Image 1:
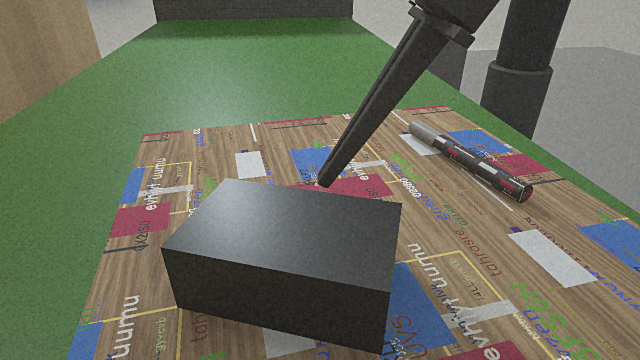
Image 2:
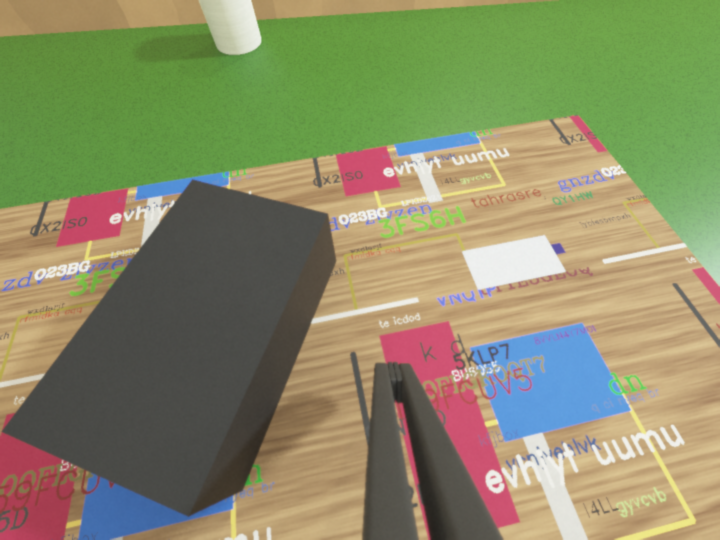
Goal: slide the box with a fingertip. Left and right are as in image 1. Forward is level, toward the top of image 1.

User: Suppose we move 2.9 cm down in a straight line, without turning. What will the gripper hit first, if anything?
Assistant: The table
